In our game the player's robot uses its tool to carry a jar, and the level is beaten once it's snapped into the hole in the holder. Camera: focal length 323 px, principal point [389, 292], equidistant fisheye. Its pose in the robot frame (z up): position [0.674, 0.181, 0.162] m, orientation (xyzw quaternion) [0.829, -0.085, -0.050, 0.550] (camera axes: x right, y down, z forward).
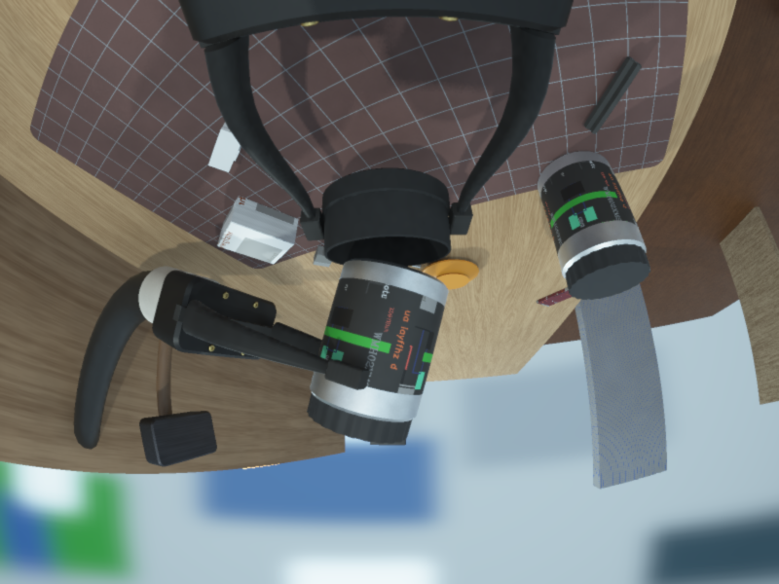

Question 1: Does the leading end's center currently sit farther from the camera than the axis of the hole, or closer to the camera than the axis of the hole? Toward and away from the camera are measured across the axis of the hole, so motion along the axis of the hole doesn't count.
Farther
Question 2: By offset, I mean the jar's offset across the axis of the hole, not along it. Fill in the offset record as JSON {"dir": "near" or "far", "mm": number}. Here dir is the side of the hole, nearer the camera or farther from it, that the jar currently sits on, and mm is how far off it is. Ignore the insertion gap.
{"dir": "far", "mm": 16}
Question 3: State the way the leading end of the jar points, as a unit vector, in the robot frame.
[0.31, 0.18, -0.94]
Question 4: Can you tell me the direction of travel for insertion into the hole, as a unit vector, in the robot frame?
[0.02, 0.26, -0.96]
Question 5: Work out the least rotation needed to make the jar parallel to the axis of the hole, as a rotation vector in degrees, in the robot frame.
[4, 16, 4]
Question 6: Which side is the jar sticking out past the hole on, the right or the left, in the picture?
right
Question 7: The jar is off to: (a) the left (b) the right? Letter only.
b
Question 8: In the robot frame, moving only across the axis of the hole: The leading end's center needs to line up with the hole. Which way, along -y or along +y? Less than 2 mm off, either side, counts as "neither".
+y
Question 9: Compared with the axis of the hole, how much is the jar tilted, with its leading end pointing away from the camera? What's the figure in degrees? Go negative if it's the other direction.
1
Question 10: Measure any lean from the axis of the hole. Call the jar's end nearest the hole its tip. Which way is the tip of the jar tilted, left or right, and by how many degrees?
Right, 17 degrees
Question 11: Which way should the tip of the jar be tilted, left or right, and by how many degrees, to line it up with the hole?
Left, 17 degrees
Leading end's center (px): [396, 276]
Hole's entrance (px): [387, 254]
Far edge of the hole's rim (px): [389, 267]
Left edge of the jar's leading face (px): [348, 264]
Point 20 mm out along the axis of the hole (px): [389, 291]
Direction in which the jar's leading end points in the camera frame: [0.25, -0.96, 0.15]
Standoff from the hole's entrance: 9 mm
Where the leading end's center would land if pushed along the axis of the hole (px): [395, 261]
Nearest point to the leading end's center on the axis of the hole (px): [388, 270]
